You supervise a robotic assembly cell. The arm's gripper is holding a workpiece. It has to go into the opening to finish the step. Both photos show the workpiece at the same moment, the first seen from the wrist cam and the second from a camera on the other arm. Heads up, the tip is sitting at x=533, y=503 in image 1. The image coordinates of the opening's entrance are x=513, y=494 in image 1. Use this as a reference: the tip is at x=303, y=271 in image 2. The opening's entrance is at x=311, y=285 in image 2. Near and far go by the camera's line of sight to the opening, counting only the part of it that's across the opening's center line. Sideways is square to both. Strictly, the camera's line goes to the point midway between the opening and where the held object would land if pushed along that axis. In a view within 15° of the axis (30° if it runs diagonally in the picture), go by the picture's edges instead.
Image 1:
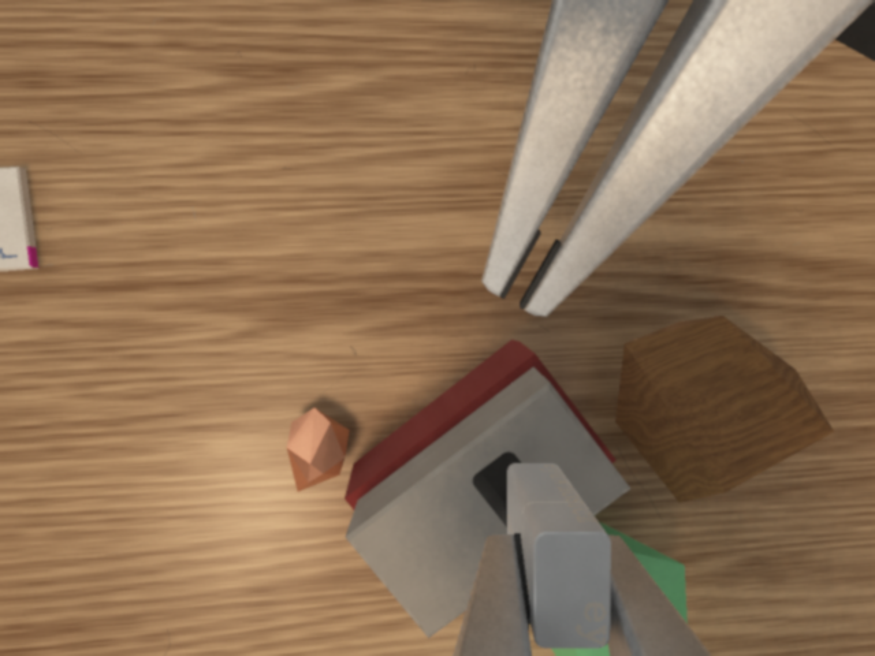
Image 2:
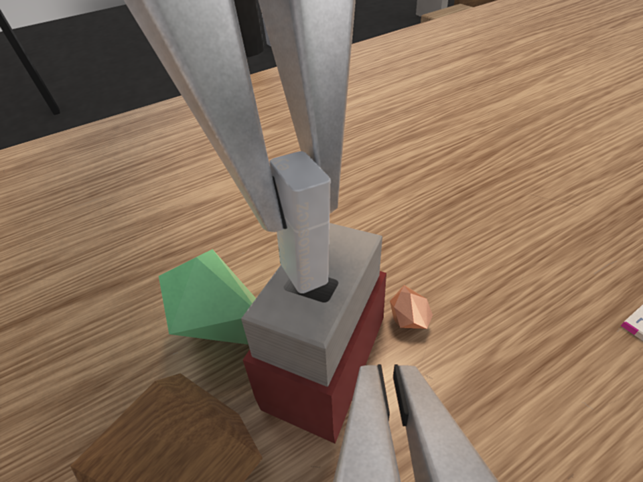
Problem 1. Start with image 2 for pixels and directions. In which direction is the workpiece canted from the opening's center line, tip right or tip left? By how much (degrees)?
left, 2 degrees
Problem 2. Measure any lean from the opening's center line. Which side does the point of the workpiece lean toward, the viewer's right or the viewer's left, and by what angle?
The viewer's left, 2°
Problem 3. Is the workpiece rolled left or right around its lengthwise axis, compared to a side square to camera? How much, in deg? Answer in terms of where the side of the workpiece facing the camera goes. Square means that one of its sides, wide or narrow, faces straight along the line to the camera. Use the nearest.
right, 24 degrees
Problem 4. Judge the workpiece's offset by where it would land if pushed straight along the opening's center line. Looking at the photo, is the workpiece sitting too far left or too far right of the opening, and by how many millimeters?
Too far left, 2 mm
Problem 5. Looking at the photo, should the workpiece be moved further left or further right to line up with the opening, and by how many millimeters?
Further right, 2 mm
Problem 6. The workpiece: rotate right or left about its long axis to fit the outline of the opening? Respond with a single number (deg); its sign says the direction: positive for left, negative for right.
-38
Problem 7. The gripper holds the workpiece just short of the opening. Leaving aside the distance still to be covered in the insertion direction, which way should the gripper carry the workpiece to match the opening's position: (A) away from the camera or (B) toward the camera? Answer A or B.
A
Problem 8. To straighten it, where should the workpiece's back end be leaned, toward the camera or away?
It should be leaned away from the camera.
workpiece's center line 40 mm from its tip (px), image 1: x=568, y=582
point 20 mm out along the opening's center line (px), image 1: x=525, y=528
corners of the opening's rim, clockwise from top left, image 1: x=468, y=479, x=510, y=448, x=557, y=508, x=516, y=539
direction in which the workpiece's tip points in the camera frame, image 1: [0.00, -0.04, 1.00]
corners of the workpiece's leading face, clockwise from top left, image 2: x=278, y=260, x=306, y=250, x=330, y=282, x=299, y=295
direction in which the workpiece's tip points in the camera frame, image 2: [0.00, 0.73, 0.69]
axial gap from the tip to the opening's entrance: 10 mm
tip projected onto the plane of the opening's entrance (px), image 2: x=305, y=290
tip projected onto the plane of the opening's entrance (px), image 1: x=526, y=487
